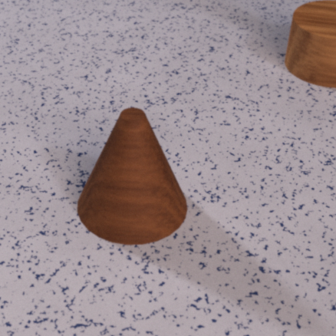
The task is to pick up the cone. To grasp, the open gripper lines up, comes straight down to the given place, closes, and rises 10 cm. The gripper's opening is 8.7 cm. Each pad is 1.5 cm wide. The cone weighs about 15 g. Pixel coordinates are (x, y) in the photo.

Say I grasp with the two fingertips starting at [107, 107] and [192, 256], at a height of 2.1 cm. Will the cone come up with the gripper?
Yes
